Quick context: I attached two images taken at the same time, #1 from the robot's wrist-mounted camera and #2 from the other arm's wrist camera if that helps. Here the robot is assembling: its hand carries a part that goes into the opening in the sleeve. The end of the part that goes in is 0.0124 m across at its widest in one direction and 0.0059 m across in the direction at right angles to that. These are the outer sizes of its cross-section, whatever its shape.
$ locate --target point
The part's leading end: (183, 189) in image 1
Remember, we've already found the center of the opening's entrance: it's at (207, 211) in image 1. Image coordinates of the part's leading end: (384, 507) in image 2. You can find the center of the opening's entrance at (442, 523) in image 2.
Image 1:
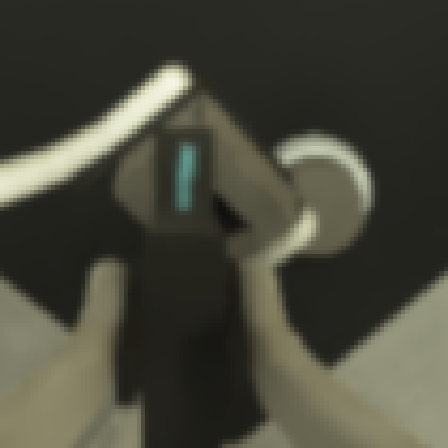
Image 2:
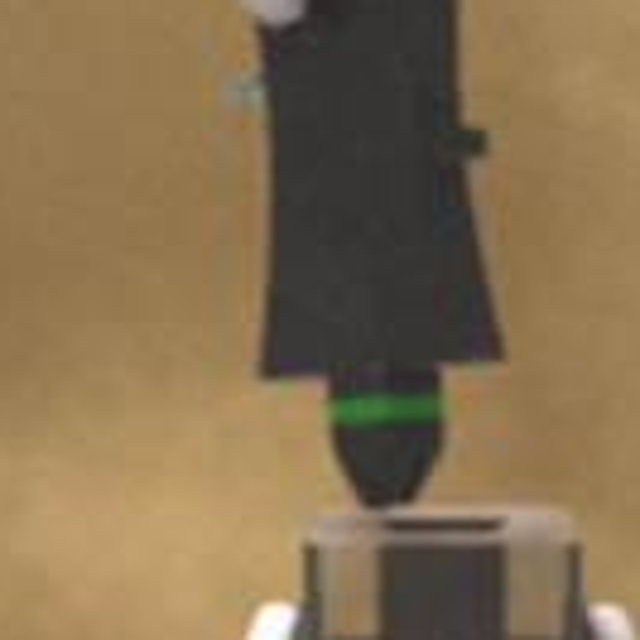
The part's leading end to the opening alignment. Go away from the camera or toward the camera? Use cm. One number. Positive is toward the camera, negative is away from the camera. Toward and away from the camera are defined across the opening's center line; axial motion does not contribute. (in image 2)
0.0

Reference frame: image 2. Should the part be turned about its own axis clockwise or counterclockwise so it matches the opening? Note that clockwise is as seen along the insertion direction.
counterclockwise

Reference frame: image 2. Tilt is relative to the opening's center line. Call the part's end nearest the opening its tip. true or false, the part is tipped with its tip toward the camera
true

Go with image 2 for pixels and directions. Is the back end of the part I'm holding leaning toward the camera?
No.

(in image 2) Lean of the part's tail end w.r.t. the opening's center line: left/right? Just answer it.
left

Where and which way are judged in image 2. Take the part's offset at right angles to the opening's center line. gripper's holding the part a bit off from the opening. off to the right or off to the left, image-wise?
to the left

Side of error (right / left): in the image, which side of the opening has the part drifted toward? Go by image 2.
Left
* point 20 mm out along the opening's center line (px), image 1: (202, 264)
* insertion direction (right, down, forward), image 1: [0.05, -0.41, 0.91]
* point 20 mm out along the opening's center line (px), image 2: (443, 325)
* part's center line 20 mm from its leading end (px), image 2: (372, 310)
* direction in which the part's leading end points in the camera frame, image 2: [0.06, 0.99, 0.10]
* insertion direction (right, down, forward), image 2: [0.00, 0.98, 0.22]
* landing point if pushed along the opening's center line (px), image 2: (384, 523)
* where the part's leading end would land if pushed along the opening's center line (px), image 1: (183, 186)

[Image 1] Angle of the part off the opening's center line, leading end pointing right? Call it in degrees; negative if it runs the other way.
-2.3

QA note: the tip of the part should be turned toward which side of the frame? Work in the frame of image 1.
Right
